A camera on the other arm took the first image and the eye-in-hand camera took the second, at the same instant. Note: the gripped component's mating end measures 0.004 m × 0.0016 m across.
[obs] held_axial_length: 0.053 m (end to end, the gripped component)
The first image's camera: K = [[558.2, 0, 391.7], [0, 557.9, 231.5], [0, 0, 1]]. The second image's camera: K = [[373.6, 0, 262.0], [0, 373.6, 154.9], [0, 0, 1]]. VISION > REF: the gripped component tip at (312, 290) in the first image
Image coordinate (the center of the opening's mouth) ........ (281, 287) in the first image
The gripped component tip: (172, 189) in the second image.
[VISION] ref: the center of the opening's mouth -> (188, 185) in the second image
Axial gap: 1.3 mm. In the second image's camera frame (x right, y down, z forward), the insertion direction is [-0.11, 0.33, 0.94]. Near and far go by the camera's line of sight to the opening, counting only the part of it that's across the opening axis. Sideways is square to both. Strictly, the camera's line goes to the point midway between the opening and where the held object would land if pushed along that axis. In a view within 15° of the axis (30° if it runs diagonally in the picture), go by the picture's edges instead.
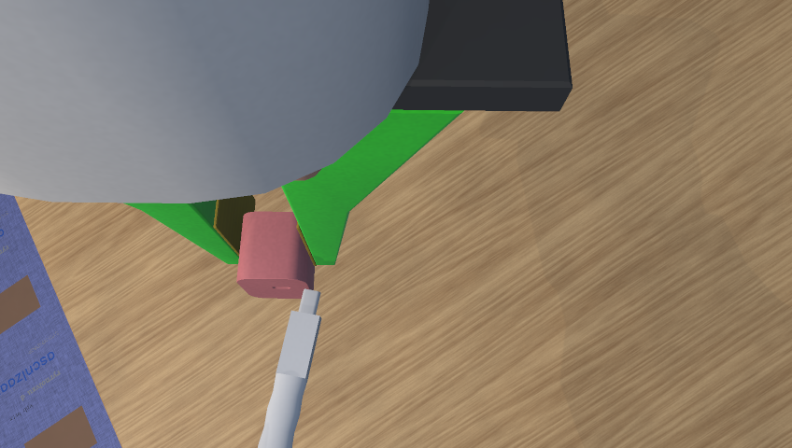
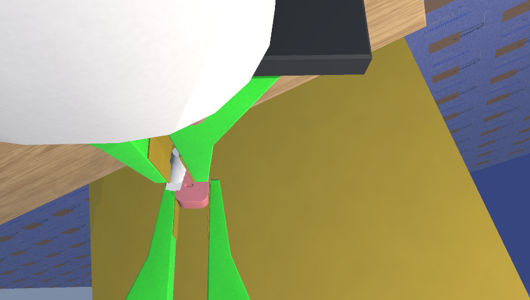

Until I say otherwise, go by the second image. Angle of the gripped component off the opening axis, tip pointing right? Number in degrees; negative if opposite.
-9.3
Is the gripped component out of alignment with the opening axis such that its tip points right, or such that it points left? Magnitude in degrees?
Left, 9.3 degrees
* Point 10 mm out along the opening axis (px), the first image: (278, 330)
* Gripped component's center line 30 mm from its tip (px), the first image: (279, 426)
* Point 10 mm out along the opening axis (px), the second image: (187, 179)
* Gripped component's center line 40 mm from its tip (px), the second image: (178, 163)
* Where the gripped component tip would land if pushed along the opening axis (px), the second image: (172, 189)
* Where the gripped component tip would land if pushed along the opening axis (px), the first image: (312, 285)
